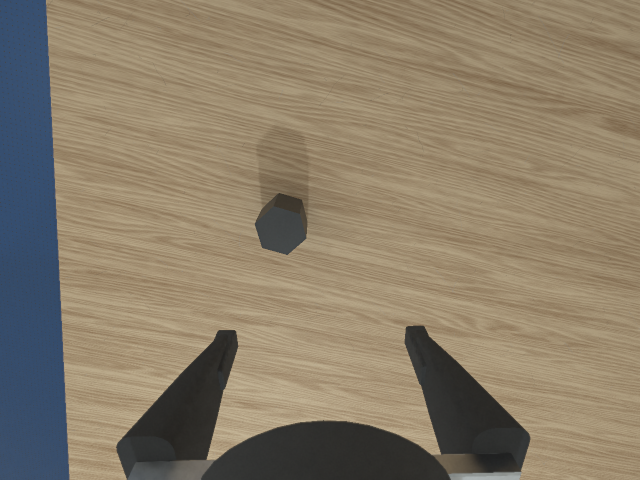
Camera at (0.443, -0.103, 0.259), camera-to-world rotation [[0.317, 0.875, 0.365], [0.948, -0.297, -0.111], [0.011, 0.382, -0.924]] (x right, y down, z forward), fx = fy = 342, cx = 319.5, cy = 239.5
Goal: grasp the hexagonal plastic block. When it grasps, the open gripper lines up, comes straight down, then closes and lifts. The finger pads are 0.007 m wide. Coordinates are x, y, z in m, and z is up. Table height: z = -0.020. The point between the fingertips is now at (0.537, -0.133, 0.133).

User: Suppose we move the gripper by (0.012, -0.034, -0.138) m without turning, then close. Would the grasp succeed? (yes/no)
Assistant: no
